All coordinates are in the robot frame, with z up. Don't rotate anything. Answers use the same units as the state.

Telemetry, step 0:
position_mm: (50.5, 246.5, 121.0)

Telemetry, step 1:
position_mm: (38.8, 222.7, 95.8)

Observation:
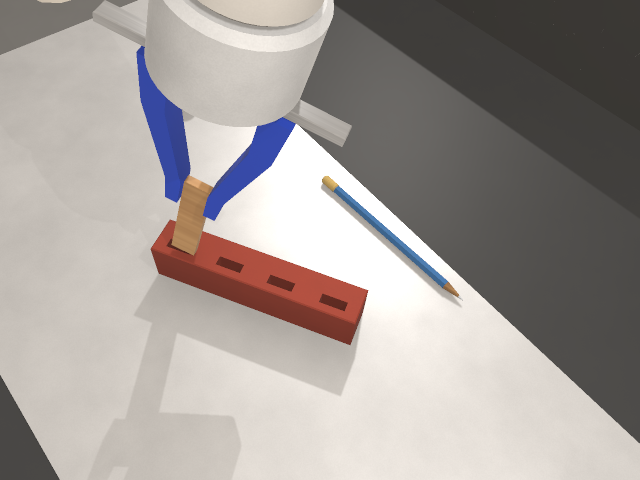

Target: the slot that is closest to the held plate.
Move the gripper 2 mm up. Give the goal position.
(38.8, 222.7, 97.8)
